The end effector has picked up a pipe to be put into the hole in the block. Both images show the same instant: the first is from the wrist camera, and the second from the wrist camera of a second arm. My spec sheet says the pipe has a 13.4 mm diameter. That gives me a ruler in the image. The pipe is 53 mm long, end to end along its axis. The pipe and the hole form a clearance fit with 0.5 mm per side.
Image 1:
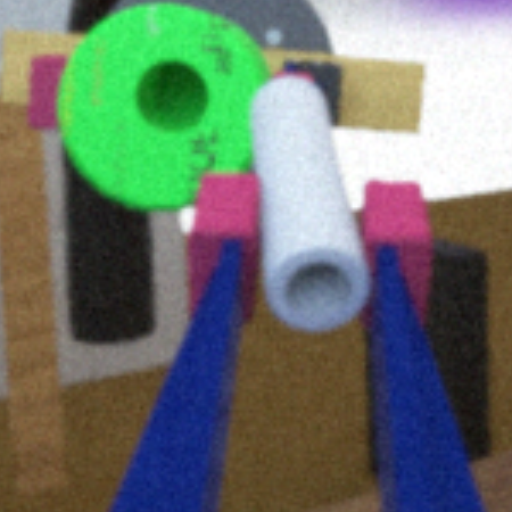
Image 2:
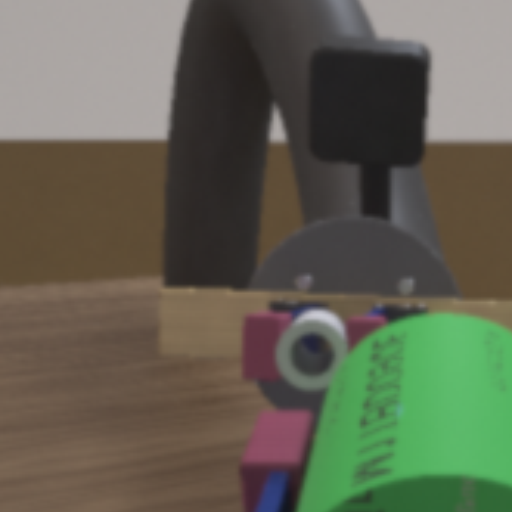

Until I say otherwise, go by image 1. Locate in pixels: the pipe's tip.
[288, 112]
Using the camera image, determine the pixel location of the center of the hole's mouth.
[172, 96]
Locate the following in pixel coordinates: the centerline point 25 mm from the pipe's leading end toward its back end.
[300, 182]
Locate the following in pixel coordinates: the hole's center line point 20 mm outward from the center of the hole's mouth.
[156, 103]
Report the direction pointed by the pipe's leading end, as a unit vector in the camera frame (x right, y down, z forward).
[-0.09, -0.45, 0.89]
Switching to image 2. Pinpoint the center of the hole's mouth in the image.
[432, 405]
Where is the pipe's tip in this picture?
[312, 354]
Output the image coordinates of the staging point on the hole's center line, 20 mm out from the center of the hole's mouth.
[433, 354]
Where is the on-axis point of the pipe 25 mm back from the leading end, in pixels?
[315, 345]
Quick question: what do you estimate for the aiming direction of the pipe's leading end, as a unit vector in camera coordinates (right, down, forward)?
[0.12, 0.07, -0.99]
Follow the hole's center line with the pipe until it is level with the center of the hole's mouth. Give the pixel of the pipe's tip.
[296, 404]
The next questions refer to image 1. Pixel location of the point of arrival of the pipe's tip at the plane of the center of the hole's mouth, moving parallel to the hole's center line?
[290, 105]
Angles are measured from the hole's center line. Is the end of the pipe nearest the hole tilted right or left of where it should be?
left
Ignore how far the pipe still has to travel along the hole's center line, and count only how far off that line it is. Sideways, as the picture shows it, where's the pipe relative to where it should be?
Too far right
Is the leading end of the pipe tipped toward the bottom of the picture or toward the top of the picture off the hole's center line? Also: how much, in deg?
21° up
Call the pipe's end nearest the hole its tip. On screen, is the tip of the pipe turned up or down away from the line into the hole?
up
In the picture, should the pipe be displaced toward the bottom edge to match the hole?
No
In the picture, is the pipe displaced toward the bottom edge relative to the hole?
Yes
